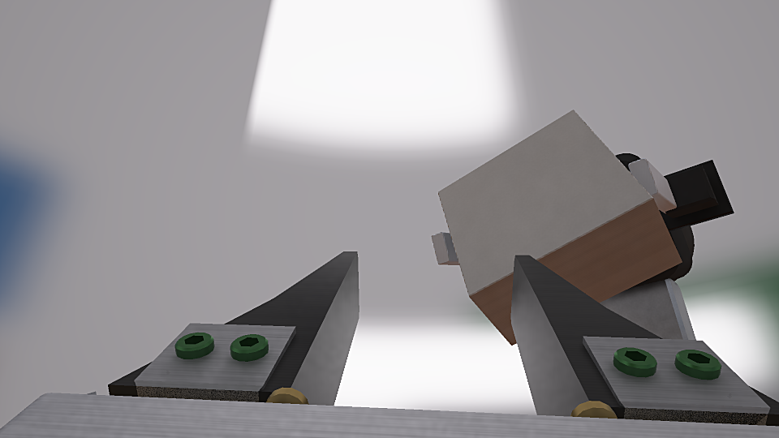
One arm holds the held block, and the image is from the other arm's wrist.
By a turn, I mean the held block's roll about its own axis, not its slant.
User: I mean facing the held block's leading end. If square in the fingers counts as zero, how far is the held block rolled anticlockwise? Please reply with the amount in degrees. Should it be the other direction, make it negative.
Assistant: 18

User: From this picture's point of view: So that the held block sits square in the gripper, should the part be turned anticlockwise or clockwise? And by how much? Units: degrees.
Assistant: clockwise, 18°

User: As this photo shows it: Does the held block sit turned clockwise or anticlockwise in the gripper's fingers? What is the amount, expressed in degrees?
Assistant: anticlockwise, 18°

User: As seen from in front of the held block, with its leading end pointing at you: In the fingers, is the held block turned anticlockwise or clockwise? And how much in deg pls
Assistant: anticlockwise, 18°
